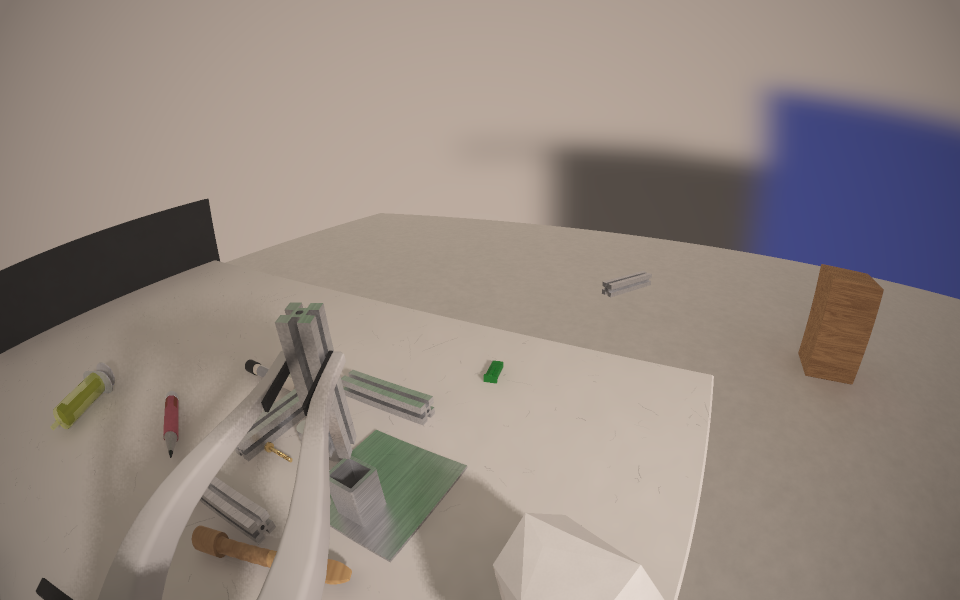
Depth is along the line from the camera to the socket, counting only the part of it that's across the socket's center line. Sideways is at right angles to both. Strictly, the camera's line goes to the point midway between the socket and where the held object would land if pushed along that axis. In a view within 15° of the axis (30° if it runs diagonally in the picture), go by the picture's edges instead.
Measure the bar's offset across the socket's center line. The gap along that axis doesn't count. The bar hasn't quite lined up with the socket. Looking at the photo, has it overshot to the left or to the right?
It has overshot to the left.
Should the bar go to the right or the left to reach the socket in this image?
The right
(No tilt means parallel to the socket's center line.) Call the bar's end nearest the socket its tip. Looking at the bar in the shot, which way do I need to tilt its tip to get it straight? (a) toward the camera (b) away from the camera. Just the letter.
a
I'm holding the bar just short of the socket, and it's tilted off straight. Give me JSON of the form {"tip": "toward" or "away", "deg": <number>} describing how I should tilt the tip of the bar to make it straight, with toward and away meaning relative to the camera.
{"tip": "toward", "deg": 6.6}
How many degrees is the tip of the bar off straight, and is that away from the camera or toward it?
6.6°, away from the camera
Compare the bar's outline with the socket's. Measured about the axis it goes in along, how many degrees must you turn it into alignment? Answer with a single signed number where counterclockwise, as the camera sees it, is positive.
-27.8 degrees
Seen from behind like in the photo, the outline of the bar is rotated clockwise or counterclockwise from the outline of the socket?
counterclockwise
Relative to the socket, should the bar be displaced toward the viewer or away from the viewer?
Toward the viewer
